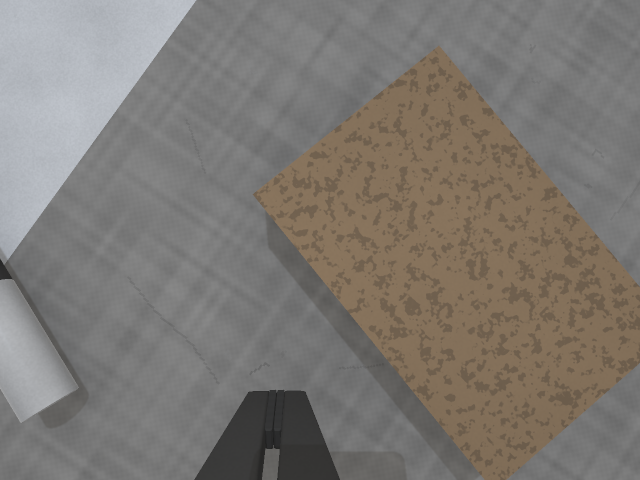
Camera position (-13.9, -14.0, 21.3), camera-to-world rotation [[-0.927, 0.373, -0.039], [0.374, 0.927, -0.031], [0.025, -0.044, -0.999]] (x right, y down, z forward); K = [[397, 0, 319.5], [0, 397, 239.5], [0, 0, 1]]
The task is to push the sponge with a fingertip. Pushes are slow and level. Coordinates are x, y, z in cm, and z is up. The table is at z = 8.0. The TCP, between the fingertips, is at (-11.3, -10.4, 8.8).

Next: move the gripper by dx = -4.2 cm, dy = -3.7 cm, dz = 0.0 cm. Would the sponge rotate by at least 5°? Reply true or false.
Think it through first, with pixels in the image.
The push goes from (277, 398) to (357, 236).
In the image, it goes mostly up.
The center of mass is at (447, 262). Projected to the push's height, it's at (441, 262).
The push's line passes left of the center of mass.
Pushing up, left of the center of mass, turns it clockwise.
Answer: true

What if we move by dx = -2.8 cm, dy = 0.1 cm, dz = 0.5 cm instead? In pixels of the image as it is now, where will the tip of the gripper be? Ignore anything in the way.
(364, 368)

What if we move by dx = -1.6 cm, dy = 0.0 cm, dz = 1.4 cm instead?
(329, 392)

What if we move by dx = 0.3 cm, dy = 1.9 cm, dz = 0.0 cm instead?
(292, 461)
